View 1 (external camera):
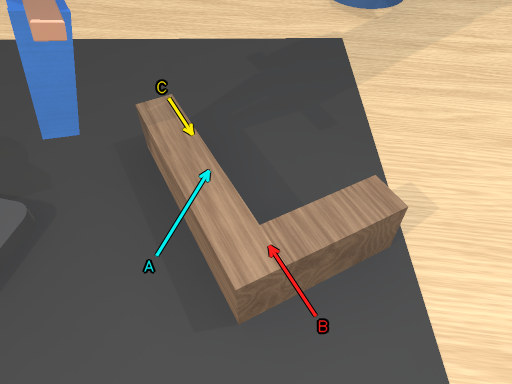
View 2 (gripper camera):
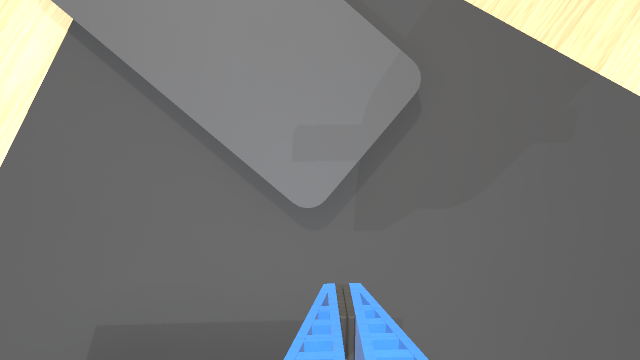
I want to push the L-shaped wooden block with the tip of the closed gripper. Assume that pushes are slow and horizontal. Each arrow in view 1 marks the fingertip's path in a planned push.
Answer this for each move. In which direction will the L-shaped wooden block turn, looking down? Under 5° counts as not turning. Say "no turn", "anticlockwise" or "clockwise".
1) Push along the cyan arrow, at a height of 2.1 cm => clockwise
